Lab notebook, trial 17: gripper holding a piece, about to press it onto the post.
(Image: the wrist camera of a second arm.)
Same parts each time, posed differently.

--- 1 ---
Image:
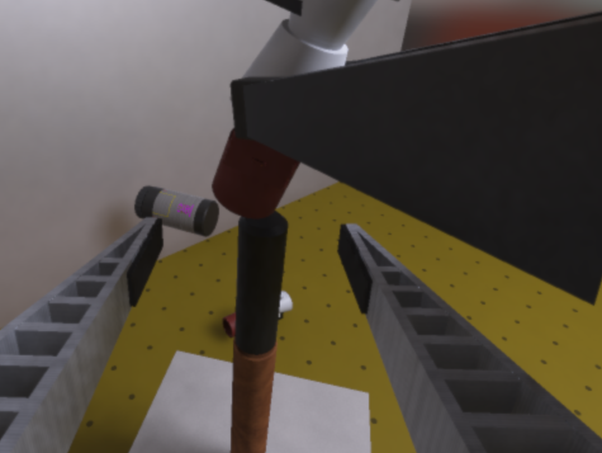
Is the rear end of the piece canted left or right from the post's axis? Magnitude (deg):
Right, 17°

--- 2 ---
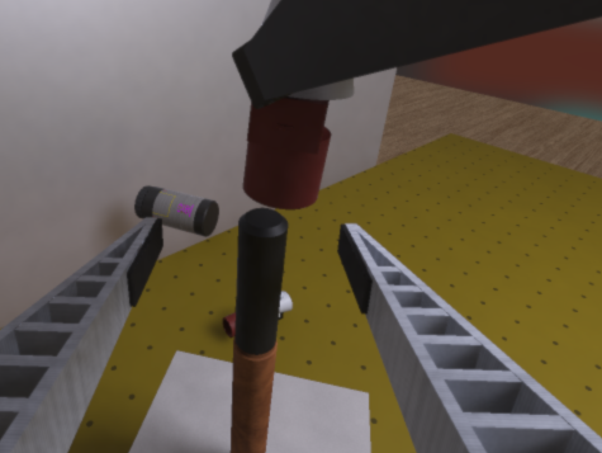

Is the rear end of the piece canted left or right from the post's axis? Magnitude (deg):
Right, 4°

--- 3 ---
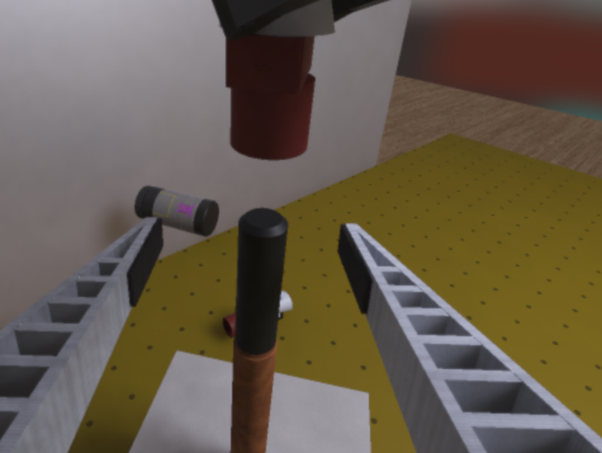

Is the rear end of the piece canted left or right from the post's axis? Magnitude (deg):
0°

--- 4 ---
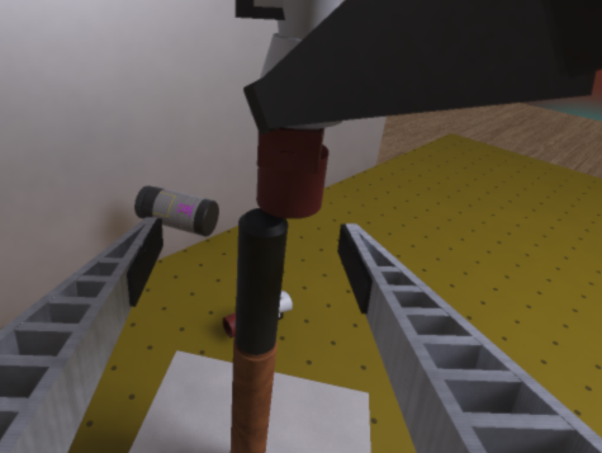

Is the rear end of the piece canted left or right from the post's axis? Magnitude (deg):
Left, 1°

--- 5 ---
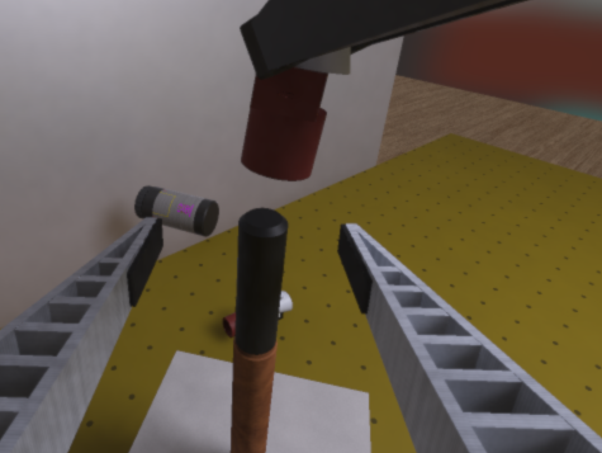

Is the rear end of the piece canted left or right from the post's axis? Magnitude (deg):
Right, 8°

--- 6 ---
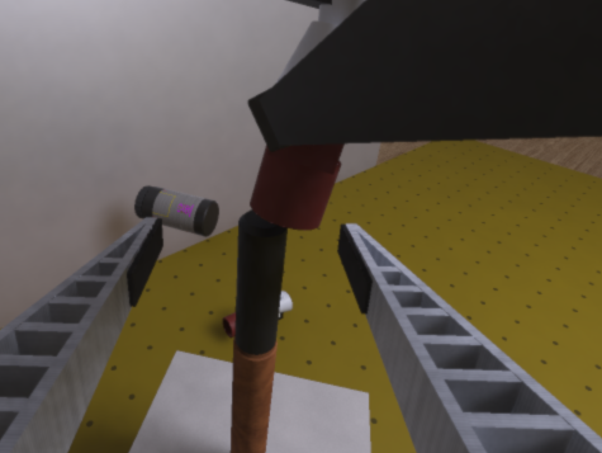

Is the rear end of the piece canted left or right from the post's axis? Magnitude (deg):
Right, 12°
